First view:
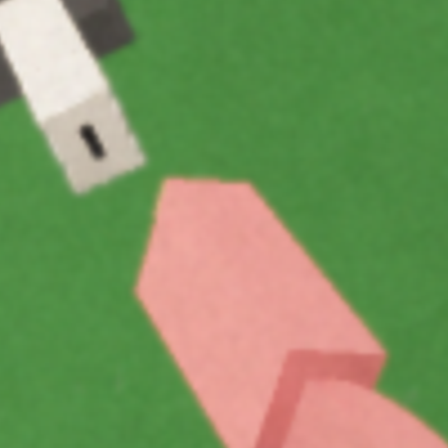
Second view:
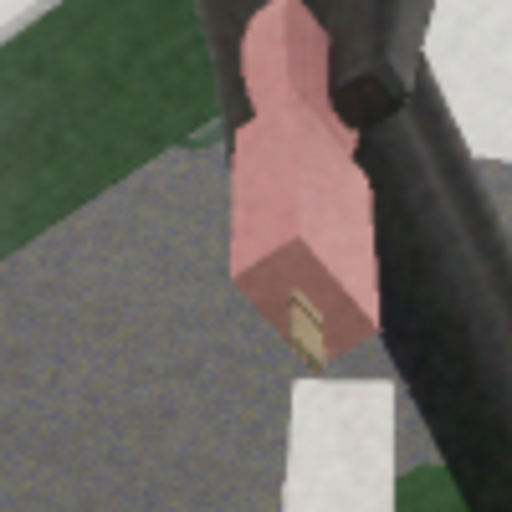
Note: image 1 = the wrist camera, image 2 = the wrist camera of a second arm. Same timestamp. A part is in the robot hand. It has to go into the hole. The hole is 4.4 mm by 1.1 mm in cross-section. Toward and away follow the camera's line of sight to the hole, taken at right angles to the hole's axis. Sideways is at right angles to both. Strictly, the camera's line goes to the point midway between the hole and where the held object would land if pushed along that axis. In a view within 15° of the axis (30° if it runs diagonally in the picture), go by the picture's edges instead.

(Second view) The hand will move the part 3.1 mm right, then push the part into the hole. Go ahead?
Not yet. Tilt the part's tail end 3° right and 3° away from the camera, pivoting on its leading end. Roll it 35° counterclockwise, as seen from its tail end. Then make that move, and push it straight in.
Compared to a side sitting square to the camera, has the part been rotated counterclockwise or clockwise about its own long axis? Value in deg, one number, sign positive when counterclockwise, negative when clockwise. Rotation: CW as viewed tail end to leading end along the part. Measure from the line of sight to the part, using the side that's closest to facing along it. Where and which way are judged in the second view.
-35
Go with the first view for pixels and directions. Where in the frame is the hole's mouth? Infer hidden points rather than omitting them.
(92, 141)
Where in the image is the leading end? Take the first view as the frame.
(163, 198)
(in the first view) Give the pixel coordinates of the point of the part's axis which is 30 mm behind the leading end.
(302, 400)
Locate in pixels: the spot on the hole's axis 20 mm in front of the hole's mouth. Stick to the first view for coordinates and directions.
(154, 261)
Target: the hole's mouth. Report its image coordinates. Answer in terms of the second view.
(344, 438)
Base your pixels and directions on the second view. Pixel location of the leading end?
(307, 355)
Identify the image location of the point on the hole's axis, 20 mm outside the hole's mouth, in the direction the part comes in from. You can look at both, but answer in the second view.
(350, 304)
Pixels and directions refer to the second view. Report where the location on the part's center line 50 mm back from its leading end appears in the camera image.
(300, 66)
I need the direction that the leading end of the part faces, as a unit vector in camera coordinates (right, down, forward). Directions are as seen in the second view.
[0.05, 0.62, -0.78]
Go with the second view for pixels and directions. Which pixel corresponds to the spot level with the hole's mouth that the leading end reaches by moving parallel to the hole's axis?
(301, 440)
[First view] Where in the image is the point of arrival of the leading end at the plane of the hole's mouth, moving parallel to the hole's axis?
(124, 129)
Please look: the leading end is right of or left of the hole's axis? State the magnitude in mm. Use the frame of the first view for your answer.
right, 3.2 mm
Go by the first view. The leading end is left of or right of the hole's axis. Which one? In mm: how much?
right, 3.2 mm
